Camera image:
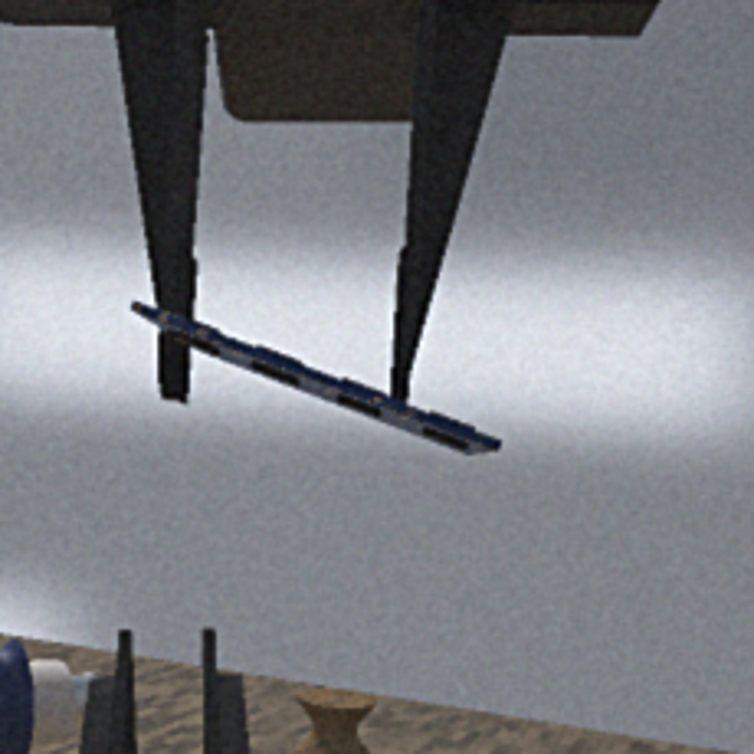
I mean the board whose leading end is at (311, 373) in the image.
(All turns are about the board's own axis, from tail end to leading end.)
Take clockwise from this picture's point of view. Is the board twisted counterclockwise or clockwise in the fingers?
clockwise
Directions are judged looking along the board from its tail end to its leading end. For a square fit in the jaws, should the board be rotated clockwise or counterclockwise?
clockwise
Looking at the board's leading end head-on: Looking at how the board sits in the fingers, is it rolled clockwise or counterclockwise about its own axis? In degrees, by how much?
clockwise, 18°
